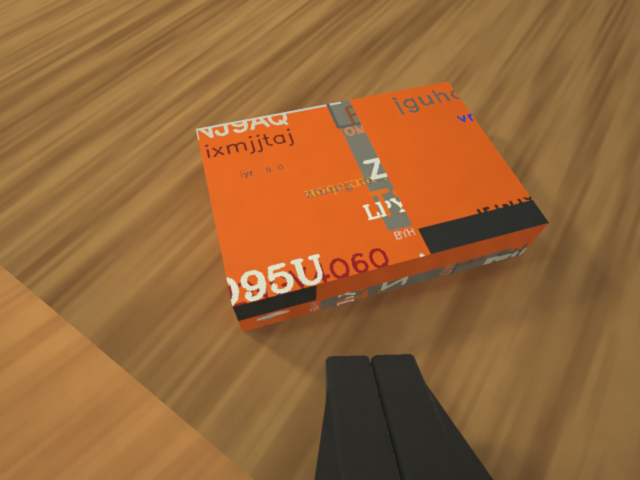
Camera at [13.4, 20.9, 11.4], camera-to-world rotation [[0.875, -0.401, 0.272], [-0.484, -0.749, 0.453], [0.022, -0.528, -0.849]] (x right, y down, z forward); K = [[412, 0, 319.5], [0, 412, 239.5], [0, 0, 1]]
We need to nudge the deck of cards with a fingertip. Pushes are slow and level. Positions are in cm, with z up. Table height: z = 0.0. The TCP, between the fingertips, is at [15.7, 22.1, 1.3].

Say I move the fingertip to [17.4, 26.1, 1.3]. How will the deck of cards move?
It slides, and turns clockwise by about 15° (seen from above).

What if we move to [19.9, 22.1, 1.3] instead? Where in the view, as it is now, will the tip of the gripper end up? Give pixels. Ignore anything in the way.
[503, 309]
